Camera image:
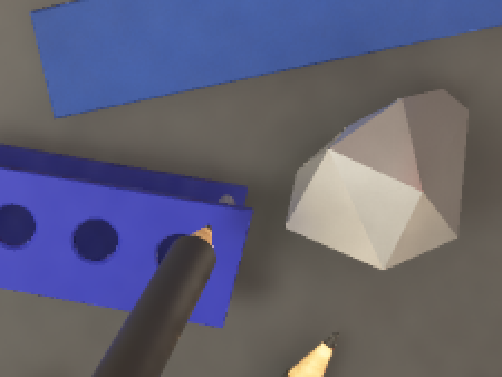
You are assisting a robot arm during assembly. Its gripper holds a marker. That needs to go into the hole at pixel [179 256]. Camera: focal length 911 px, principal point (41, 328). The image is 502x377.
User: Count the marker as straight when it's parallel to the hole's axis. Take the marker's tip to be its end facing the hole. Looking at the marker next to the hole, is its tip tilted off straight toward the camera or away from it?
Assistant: Its tip is tilted off toward the camera.
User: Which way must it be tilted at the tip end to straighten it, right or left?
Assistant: left
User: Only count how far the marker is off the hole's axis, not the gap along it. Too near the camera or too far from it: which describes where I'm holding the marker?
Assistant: Too near the camera.
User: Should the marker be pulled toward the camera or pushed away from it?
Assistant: pushed
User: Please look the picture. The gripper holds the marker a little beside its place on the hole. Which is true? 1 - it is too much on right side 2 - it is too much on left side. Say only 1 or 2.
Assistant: 1
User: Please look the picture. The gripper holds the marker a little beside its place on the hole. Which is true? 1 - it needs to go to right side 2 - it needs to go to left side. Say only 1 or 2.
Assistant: 2
